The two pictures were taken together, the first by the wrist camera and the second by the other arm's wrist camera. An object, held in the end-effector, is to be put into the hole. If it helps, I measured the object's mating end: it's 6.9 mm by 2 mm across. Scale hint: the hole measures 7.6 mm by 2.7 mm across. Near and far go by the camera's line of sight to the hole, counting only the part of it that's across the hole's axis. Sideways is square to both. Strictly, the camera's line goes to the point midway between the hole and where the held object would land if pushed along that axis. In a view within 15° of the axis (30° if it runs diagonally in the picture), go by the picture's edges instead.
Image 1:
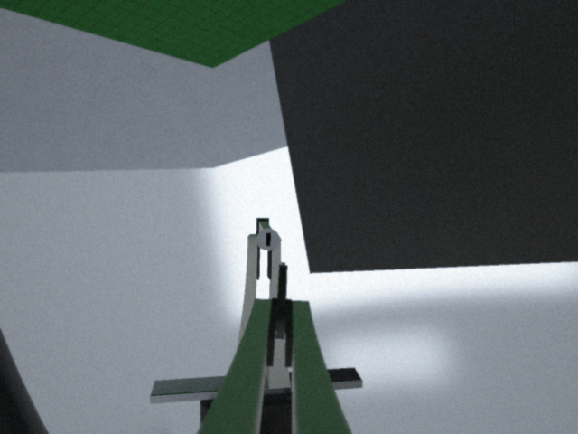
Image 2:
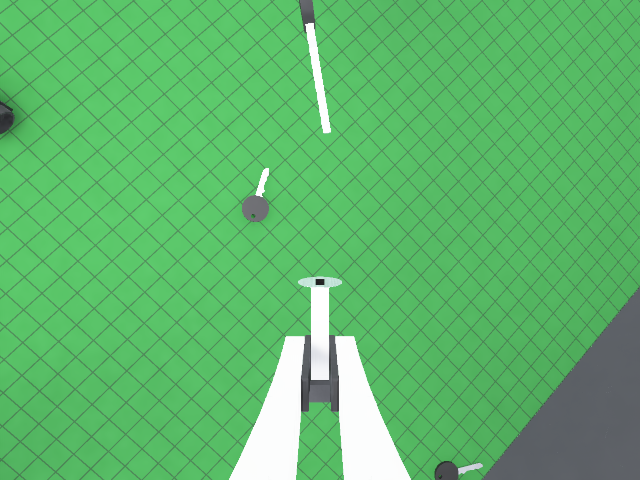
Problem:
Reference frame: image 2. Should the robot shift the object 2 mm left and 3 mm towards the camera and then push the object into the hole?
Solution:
Not yet. That move goes the wrong way. Tilt the object's back end 10° right, pivoting on its leading end. Move the object 2 mm left and 3 mm away from the camera. Then guide it straight in.
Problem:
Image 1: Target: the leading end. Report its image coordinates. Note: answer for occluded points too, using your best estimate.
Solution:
x=283, y=267
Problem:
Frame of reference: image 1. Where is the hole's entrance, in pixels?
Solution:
x=268, y=239
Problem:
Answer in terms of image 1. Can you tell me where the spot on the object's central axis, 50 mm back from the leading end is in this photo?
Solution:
x=281, y=314
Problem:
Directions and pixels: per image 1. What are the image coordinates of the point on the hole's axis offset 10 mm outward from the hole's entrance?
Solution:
x=270, y=244
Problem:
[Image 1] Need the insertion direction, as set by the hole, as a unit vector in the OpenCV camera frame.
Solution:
[-0.17, -0.17, 0.97]
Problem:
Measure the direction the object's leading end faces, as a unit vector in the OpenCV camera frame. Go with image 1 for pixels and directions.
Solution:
[0.00, -0.16, 0.99]
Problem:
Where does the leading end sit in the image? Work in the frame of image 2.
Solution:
x=327, y=133
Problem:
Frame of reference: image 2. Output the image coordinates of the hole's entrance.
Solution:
x=319, y=282
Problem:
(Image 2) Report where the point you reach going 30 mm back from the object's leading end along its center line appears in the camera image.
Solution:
x=307, y=16
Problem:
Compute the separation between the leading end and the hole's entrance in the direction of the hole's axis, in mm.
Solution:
42 mm
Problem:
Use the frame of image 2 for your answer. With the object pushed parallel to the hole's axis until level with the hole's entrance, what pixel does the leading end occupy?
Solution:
x=326, y=284
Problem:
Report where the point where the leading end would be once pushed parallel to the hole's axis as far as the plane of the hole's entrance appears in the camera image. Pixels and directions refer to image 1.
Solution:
x=271, y=244
